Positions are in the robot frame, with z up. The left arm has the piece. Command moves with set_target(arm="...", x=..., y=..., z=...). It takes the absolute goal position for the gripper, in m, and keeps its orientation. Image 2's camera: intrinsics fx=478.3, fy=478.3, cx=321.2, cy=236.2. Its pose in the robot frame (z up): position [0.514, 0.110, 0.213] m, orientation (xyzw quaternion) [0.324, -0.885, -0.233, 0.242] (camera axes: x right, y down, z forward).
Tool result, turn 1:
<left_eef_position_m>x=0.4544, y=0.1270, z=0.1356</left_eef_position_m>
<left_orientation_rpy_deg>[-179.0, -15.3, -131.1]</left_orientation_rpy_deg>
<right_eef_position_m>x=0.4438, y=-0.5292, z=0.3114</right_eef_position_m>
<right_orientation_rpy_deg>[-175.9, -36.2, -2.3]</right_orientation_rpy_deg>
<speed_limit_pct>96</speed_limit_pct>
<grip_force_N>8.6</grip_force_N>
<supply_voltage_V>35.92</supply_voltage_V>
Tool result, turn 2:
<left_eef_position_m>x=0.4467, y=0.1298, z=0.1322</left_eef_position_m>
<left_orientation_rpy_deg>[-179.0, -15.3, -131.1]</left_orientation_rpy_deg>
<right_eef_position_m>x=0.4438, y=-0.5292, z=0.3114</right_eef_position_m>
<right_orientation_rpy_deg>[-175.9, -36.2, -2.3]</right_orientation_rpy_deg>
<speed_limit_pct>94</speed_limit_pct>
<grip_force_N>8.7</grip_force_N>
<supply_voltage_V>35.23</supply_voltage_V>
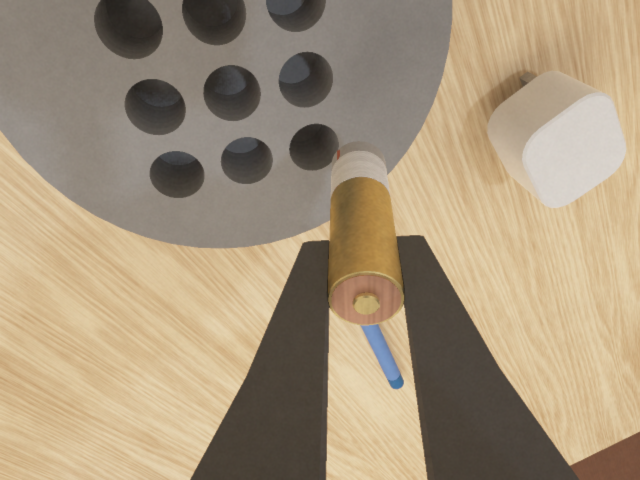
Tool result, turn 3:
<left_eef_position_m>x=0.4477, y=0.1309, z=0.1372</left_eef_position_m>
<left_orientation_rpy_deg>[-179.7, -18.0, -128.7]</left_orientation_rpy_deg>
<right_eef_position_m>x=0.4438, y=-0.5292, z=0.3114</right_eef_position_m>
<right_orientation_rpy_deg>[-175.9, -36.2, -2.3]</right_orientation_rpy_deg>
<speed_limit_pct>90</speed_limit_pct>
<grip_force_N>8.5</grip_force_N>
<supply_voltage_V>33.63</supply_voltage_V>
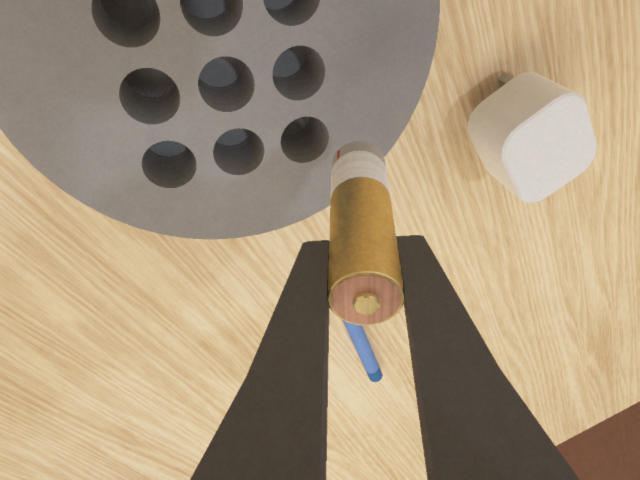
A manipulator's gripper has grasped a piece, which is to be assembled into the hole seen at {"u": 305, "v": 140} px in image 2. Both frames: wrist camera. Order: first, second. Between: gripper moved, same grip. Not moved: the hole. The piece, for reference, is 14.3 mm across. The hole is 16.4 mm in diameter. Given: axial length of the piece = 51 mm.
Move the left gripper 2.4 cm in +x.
set_target(arm="left", x=0.4717, y=0.1309, z=0.1372)
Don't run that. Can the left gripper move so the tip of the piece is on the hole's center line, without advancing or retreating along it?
set_target(arm="left", x=0.4467, y=0.1404, z=0.1372)
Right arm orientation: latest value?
[-175.9, -36.2, -2.3]
